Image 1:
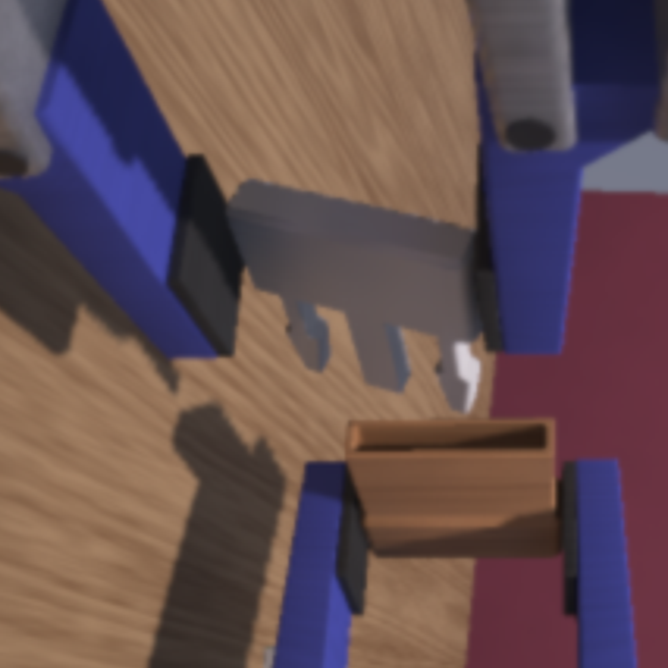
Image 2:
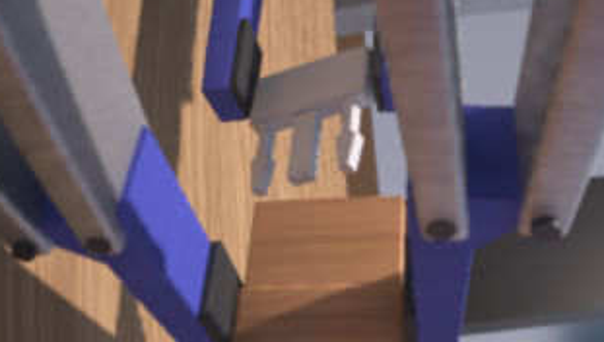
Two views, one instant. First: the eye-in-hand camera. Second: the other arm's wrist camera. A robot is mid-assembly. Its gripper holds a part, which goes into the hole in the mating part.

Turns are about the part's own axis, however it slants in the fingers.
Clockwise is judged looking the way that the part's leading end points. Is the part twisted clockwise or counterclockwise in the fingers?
clockwise

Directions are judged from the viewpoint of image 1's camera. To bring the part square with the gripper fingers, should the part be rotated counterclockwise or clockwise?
counterclockwise

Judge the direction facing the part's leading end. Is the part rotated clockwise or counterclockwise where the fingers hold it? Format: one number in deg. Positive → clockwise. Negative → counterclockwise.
-18
